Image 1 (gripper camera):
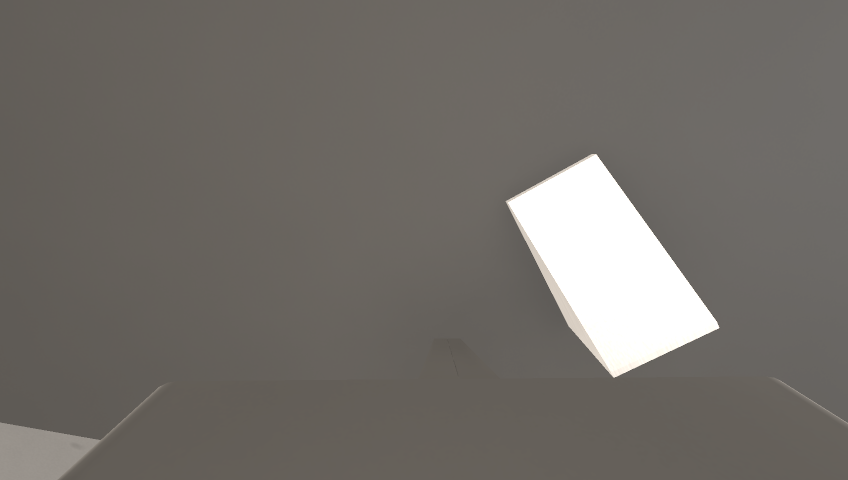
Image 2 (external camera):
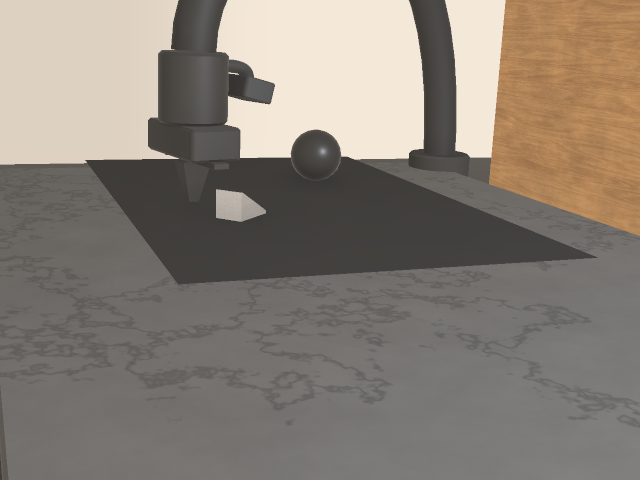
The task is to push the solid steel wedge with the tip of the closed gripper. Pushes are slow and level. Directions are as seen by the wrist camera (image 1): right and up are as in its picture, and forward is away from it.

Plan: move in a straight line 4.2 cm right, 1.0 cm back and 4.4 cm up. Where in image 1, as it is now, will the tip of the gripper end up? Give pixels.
[584, 219]

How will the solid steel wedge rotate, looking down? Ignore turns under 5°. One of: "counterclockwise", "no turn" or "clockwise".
clockwise
